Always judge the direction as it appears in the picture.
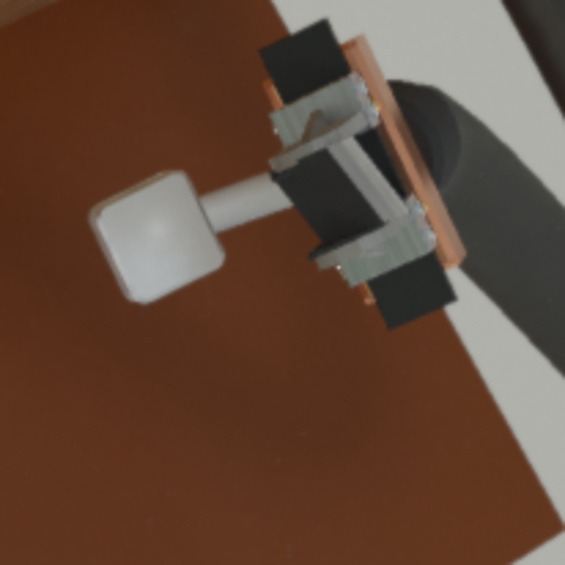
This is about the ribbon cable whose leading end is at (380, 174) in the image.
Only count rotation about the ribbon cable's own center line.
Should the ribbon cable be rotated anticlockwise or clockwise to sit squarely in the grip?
clockwise
